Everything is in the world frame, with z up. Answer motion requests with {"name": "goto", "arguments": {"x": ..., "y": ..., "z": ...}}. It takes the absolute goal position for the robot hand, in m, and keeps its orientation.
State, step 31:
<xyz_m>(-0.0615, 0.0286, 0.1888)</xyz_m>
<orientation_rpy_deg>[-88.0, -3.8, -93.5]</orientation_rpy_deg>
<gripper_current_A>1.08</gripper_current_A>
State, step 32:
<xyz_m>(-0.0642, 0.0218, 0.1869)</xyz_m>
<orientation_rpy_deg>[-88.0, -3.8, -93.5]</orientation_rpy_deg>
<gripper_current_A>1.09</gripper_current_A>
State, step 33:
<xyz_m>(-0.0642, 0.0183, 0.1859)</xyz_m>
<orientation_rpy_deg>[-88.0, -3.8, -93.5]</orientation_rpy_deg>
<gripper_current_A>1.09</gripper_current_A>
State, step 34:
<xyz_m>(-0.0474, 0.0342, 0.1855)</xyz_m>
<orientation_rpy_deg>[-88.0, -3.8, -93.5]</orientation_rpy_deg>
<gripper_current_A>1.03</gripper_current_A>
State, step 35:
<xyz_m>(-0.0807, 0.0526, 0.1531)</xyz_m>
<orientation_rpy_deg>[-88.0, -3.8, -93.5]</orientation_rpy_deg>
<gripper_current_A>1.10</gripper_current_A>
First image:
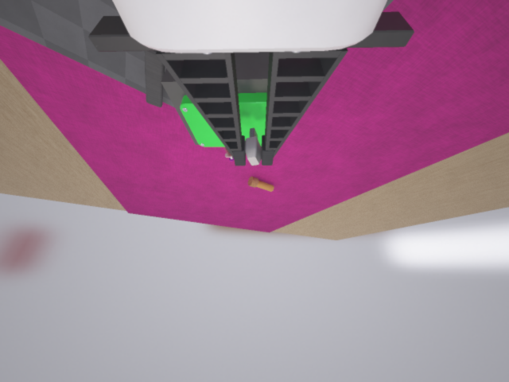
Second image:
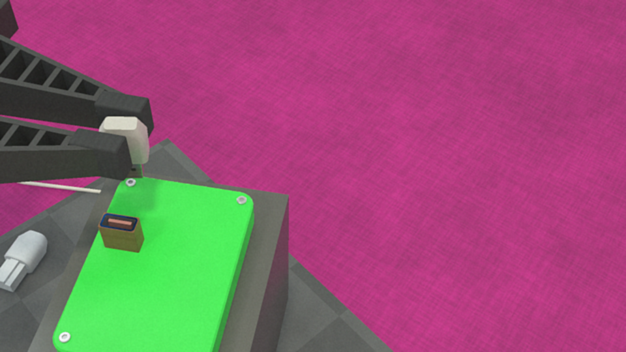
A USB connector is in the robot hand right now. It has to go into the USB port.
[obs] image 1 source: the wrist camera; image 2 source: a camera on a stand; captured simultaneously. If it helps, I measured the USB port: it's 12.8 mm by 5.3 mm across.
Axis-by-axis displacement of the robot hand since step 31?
(-0.0192, 0.0240, -0.0357)
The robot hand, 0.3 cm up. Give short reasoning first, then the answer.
Now at (-0.0807, 0.0526, 0.1531)
Move by (0.0000, 0.0000, 0.0030)
x: -0.0807 + 0.0000 = -0.0807
y: 0.0526 + 0.0000 = 0.0526
z: 0.1531 + 0.0030 = 0.1561
=> {"name": "goto", "arguments": {"x": -0.0807, "y": 0.0526, "z": 0.1561}}
